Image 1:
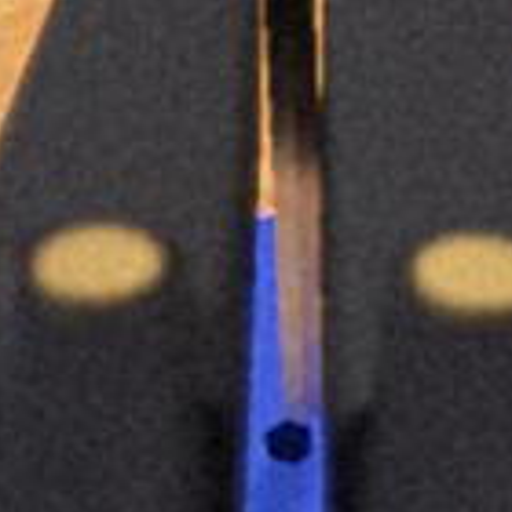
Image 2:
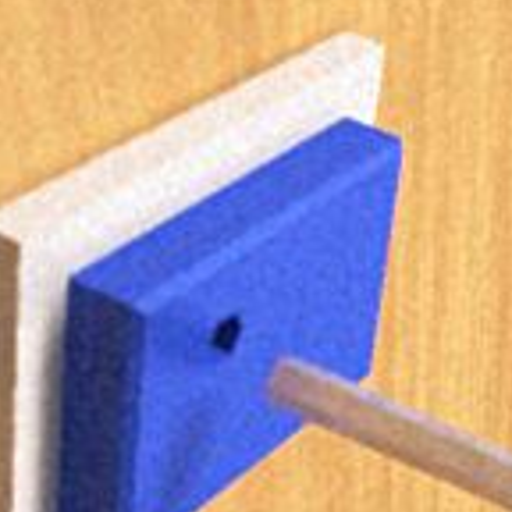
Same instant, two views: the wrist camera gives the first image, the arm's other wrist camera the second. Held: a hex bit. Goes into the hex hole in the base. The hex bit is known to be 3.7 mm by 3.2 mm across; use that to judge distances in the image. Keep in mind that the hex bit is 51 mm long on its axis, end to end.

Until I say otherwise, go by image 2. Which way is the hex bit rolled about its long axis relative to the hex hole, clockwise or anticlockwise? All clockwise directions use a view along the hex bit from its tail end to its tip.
Clockwise

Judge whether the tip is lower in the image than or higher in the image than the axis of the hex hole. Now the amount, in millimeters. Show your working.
Tip at [276, 378], hex hole at [225, 339]
Gap along the axis ≈ 4.4 mm
Pushed straight in, it lands at [223, 354]
Its miss has a component of 14.0 px toward the bottom of the picture
Scale that way ≈ 14.34 px/mm
Offset = 14.0 / 14.34 = 1.0 mm
Answer: 1.0 mm lower

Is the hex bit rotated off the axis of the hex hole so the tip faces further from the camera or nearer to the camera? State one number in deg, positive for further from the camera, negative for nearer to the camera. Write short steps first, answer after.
If it were straight, the hex bit would be seen about 65° from end-on
It's seen about 63° from end-on
Its tail end leans 65 - 63 = 2° nearer to the camera, so its tip points further from the camera
Answer: 2

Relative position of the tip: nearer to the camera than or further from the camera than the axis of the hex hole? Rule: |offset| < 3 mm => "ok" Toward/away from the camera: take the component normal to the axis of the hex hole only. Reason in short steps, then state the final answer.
Image 2: tip at [276, 378], hex hole at [225, 339]
Image 1: tip at [305, 403], hex hole at [289, 441]
Let g be the gap along the axis, d the offset away from image 2's camera, and s the offset downward in image 2
s ≈ 1.0 mm
In image 2 it looks 4.3 mm out along the axis: 0.89 g + 0.45 d = 4.3
In image 1 it looks 2.7 mm out along the axis: 0.57 g + 0.74 d - 0.35 s = 2.7
Solving: g = 4.5 mm, d = 0.7 mm
Answer: ok

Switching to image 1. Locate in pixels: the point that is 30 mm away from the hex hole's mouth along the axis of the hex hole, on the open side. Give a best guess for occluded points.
[288, 172]

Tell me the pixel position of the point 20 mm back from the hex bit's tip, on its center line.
[298, 232]

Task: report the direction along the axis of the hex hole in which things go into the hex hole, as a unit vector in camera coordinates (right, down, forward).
[0.03, 0.79, 0.61]

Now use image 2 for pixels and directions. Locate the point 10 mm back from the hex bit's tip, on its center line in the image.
[398, 431]

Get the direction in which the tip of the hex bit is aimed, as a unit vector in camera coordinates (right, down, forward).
[-0.89, -0.37, 0.28]

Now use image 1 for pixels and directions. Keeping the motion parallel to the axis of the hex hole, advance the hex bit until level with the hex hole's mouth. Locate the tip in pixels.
[305, 439]
